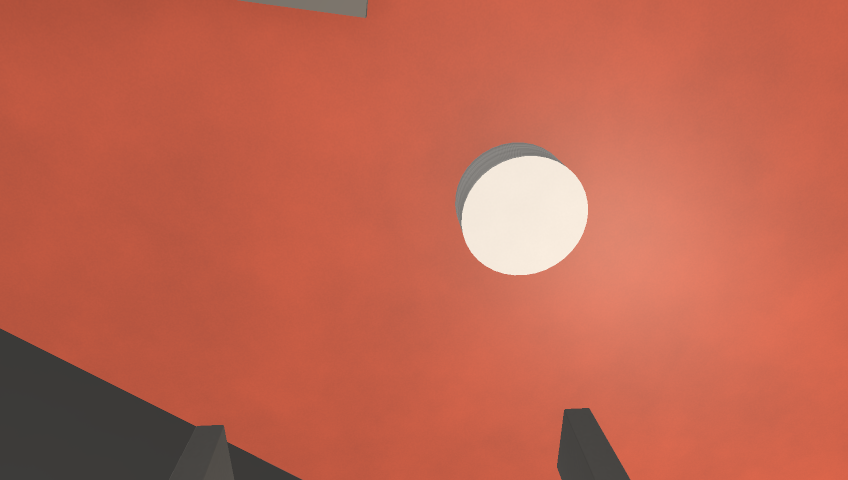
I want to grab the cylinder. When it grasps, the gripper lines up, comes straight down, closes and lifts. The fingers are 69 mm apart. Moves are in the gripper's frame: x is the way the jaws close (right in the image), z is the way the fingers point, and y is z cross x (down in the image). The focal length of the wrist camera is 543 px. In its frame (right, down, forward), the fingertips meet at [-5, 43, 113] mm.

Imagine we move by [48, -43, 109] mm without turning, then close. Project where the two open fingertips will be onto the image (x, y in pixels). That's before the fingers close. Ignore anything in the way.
[426, 130] and [612, 127]

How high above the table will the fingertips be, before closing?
12 mm

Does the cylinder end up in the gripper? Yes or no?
No

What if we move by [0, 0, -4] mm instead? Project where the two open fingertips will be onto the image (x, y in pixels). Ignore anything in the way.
[224, 470] and [565, 452]

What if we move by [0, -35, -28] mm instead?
[134, 418] and [644, 395]

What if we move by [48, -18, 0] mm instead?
[466, 374] and [801, 360]

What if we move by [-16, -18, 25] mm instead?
[176, 316] and [470, 305]

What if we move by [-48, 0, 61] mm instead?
[119, 310] and [349, 302]

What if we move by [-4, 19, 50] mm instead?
[267, 377] and [492, 367]

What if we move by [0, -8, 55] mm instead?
[275, 292] and [509, 285]

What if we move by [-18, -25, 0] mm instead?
[109, 359] and [478, 345]
